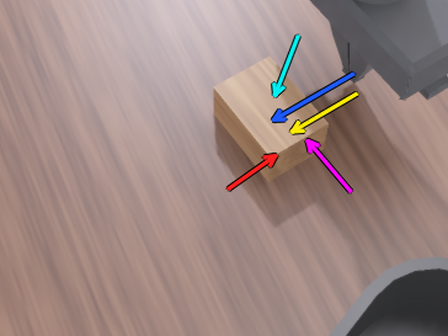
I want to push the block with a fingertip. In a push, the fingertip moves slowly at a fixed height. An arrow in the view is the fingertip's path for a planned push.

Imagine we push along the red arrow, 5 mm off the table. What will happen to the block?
It slides, and turns counterclockwise by about 15° (seen from above).
